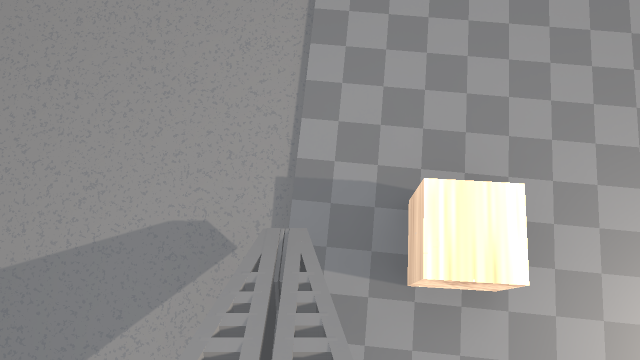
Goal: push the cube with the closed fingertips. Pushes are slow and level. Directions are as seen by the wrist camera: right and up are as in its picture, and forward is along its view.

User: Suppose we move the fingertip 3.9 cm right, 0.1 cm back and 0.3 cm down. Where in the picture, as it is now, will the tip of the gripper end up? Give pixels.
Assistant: (447, 253)

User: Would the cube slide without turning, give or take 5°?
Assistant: No
